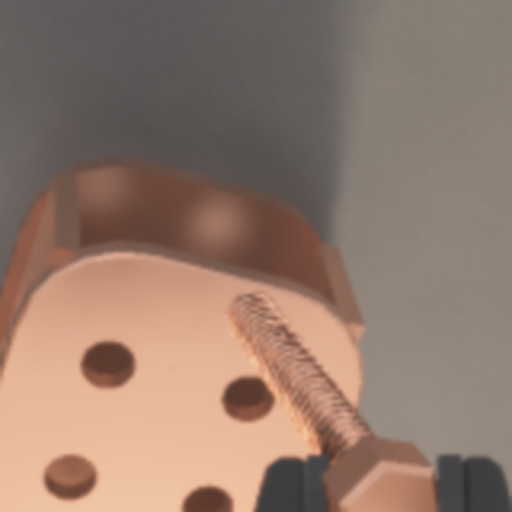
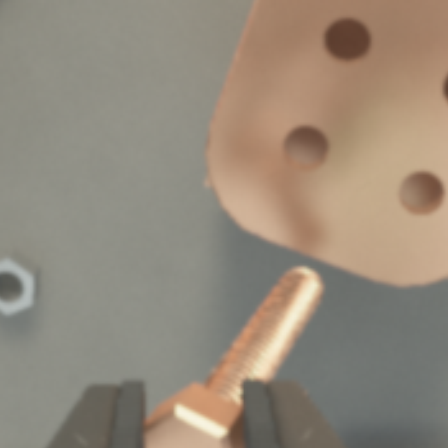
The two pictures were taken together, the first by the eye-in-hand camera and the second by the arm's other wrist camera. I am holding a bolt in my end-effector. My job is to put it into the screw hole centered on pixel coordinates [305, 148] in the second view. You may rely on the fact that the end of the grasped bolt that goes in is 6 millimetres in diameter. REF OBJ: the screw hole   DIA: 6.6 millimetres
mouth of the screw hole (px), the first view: [248, 399]
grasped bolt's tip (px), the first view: [249, 313]
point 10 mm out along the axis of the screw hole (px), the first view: [256, 441]
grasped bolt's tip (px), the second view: [302, 287]
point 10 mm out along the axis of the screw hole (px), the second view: [302, 168]
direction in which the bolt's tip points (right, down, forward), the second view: [0.37, -0.33, 0.87]
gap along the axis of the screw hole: 10.0 mm
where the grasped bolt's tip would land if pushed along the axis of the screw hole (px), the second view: [305, 260]
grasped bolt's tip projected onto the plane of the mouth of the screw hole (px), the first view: [241, 274]
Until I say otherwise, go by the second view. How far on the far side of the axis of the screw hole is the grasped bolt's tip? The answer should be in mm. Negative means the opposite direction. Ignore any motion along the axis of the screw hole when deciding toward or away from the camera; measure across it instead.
16.5
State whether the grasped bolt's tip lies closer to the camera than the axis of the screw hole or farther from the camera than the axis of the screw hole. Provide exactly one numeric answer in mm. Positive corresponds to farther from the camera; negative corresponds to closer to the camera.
16.5
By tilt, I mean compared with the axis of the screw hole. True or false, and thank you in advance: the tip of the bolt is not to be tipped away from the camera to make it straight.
False
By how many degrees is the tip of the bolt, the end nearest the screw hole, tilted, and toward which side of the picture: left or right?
12.0° to the right
